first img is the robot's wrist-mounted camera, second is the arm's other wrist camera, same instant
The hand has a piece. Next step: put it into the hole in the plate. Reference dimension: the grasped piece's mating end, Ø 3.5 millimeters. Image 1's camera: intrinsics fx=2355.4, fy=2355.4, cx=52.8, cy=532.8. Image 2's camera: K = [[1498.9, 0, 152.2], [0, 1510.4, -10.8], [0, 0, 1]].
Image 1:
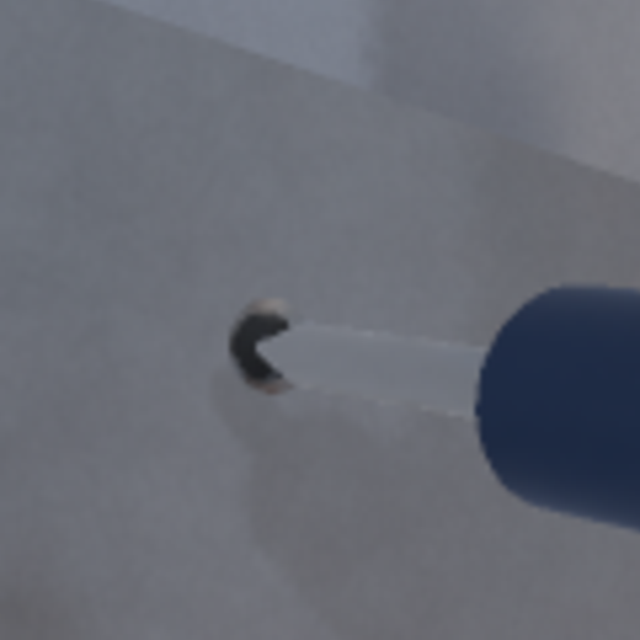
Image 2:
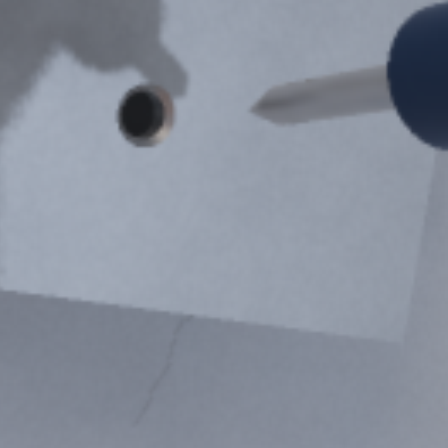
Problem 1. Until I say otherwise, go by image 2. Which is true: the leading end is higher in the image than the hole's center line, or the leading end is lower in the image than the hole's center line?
Higher

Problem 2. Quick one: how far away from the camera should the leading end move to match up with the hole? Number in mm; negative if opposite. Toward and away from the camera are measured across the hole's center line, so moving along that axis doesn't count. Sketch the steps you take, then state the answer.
Image 2: leading end at x=252, y=110, hole at x=146, y=115
Image 1: leading end at x=259, y=347, hole at x=271, y=345
Let g be the gap along the axis, d the offset away from image 2's camera, and s the offset downward in image 2
s ≈ -2.0 mm
In image 2 it looks 9.0 mm out along the axis: 0.42 g + 0.91 d + 0.02 s = 9.0
In image 1 it looks -0.7 mm out along the axis: 0.51 g - 0.81 d + 0.29 s = -0.7
Solving: g = 9.0 mm, d = 5.8 mm
So: -5.8

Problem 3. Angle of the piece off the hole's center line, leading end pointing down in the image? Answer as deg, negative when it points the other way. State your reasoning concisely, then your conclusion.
Leading end at x=252, y=110
20 mm back along its center line: x=379, y=88
If it were straight, that would be at x=379, y=129
The difference has a component of 40.1 px up in the image
At about 13.42 px/mm, that's 40.1 / 13.42 = 3.0 mm
Its rear end leans asin(3.0 / 20) = 9° that way, so its leading end points down in the image
So: +9
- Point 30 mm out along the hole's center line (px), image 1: x=579, y=301
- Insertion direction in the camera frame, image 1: [-0.42, 0.00, 0.91]
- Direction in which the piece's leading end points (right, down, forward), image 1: [-0.41, -0.15, 0.90]
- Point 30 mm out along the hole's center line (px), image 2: x=318, y=146
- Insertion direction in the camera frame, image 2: [-0.42, 0.00, 0.91]
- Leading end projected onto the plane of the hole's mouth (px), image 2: x=205, y=103
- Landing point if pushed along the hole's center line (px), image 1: x=183, y=358
